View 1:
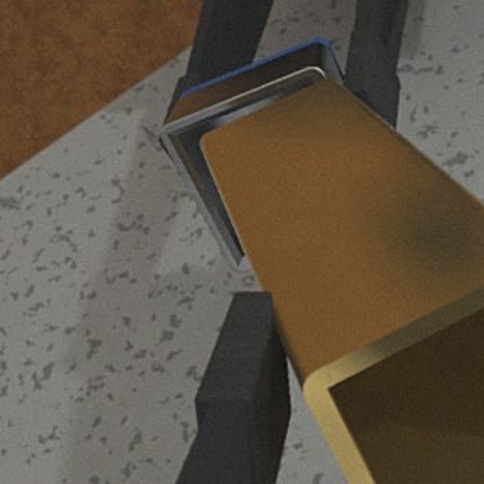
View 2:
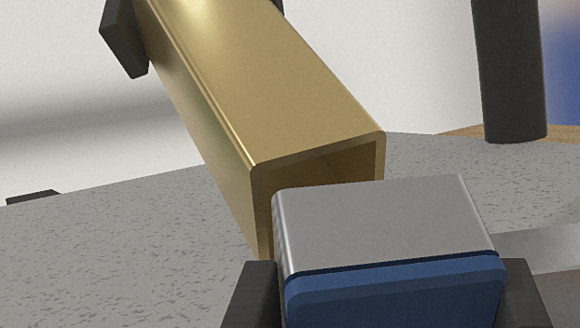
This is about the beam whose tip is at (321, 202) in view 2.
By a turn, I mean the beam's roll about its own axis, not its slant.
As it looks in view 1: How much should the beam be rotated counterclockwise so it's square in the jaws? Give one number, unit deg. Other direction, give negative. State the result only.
-21
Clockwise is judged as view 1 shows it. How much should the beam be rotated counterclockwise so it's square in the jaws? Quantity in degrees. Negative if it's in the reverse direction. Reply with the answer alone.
-21
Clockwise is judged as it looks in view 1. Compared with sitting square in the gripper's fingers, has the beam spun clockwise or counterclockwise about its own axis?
Counterclockwise
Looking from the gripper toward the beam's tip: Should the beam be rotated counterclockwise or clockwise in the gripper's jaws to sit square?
Clockwise
